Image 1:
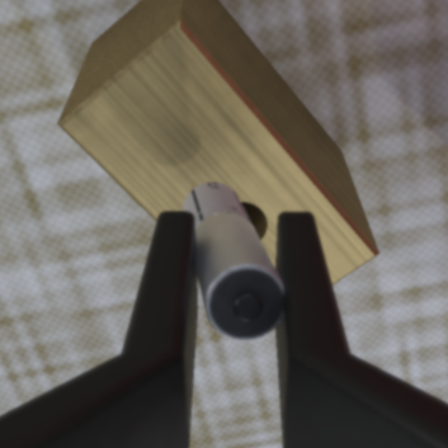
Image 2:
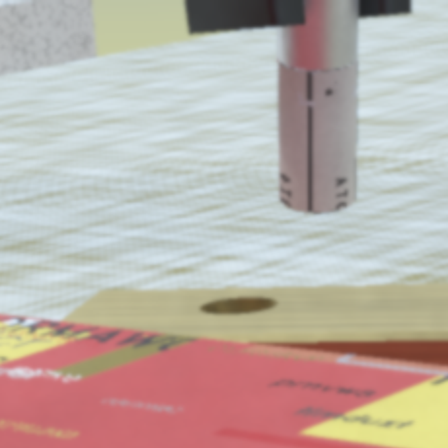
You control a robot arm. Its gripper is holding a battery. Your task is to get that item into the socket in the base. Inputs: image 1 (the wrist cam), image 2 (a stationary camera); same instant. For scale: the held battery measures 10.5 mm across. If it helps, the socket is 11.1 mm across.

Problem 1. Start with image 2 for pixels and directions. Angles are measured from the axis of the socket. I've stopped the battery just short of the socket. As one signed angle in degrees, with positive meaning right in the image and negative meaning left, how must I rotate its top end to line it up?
-3.0°

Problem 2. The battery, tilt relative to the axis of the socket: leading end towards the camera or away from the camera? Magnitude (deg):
Away, 13.3°

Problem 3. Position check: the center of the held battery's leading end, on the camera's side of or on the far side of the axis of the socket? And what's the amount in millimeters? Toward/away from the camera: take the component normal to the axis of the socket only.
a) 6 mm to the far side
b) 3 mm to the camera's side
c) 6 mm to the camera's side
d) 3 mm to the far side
c

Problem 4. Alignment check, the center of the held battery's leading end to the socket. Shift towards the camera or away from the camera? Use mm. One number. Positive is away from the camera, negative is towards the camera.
+6
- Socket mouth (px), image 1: (240, 225)
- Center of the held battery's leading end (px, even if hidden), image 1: (211, 209)
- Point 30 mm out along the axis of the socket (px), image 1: (247, 312)
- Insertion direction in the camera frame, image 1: [-0.05, -0.50, 0.86]
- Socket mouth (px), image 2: (238, 305)
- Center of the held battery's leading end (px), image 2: (317, 199)
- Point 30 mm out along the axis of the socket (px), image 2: (222, 87)
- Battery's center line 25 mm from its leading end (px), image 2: (317, 18)
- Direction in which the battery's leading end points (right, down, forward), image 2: [0.02, 0.85, 0.53]
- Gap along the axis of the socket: 15 mm
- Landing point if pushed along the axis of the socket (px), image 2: (324, 308)
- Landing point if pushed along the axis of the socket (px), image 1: (211, 173)

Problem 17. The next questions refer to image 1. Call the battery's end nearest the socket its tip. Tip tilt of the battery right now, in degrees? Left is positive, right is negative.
+6.0°

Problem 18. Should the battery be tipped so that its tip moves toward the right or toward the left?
Its tip should move toward the right.

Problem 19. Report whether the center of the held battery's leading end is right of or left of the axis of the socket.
Left

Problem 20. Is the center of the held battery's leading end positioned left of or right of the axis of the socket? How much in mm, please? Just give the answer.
Left, 5 mm
